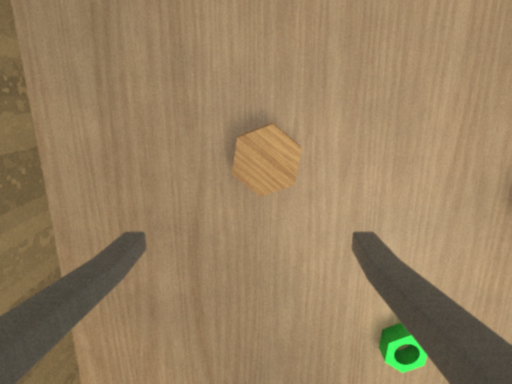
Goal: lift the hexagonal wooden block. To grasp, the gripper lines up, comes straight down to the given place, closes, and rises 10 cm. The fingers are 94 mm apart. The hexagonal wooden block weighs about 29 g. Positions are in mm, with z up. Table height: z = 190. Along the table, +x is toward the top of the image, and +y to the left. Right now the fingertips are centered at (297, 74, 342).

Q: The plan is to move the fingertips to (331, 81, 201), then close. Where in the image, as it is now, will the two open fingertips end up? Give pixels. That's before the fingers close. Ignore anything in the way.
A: (194, 133) and (306, 132)

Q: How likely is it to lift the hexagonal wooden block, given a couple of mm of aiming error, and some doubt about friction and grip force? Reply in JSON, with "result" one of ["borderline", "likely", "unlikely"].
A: {"result": "unlikely"}
